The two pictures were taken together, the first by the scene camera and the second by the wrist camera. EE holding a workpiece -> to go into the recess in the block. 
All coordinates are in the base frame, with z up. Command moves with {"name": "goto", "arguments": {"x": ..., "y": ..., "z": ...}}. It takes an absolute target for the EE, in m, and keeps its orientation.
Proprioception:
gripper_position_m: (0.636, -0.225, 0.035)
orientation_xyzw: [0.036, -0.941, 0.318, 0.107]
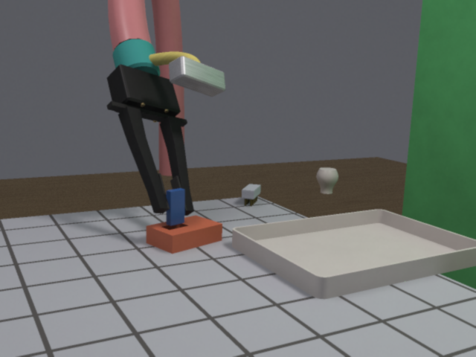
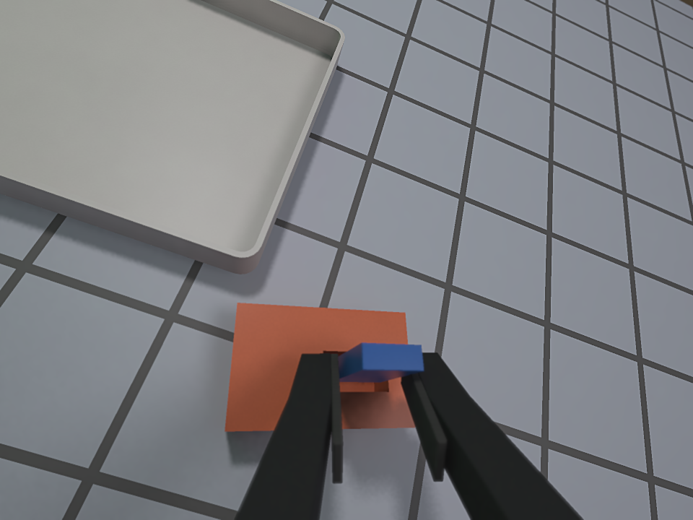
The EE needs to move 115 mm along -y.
{"name": "goto", "arguments": {"x": 0.636, "y": -0.340, "z": 0.035}}
